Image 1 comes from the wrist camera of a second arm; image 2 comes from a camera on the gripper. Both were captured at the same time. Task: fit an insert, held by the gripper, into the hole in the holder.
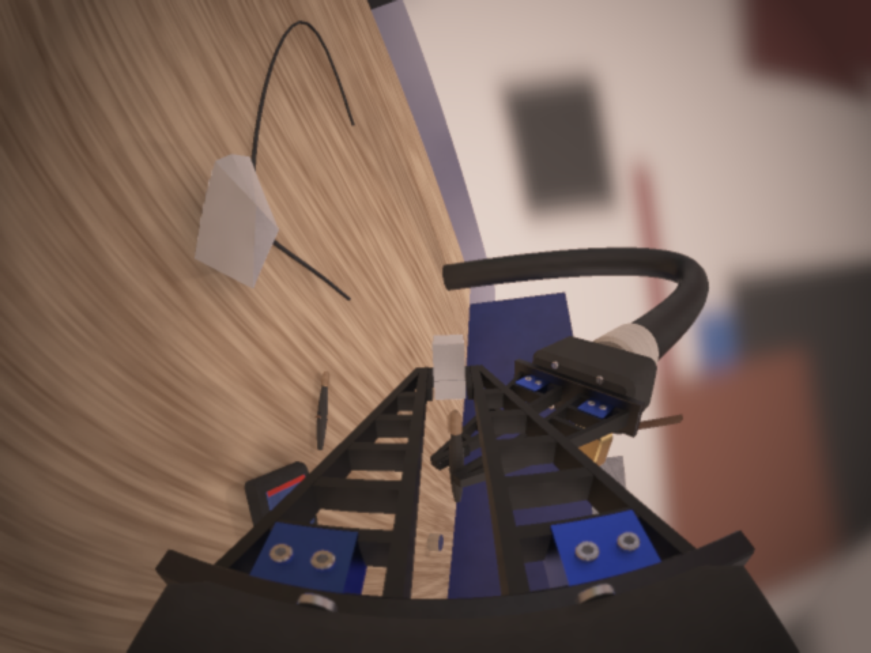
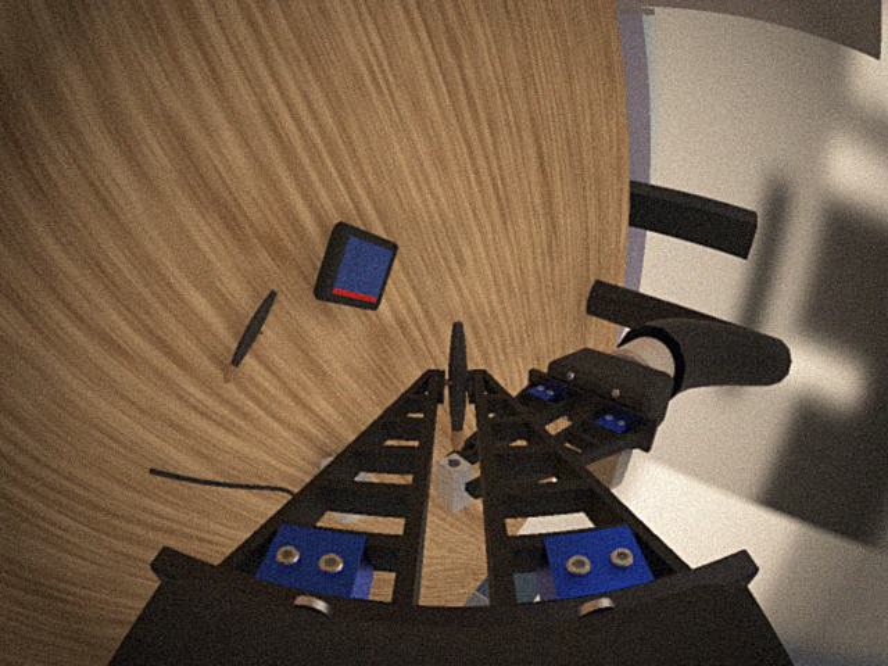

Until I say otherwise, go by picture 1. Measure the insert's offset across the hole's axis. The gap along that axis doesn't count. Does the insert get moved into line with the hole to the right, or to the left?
left
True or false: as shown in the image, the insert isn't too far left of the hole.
True
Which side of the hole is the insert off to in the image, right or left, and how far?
Right, 1.9 mm
